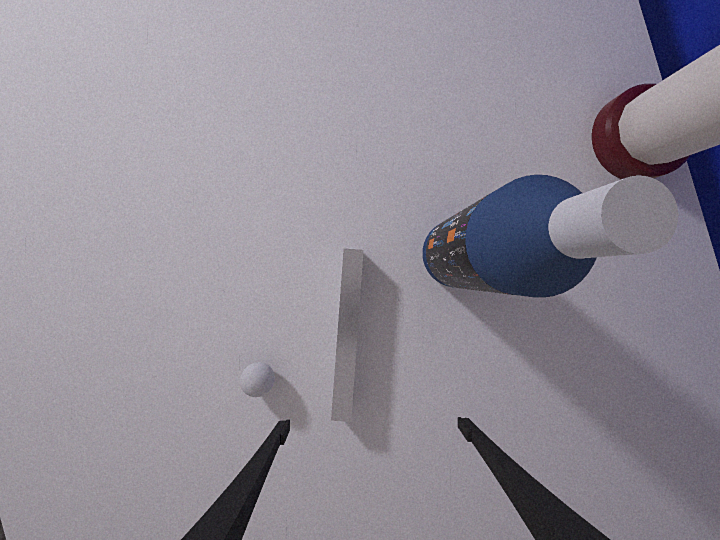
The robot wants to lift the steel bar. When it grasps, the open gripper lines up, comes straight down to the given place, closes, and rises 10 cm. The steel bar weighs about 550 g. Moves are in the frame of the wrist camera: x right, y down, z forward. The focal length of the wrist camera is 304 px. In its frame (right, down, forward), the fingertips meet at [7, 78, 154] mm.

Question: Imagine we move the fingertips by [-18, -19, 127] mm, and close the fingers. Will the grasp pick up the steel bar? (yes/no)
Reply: yes
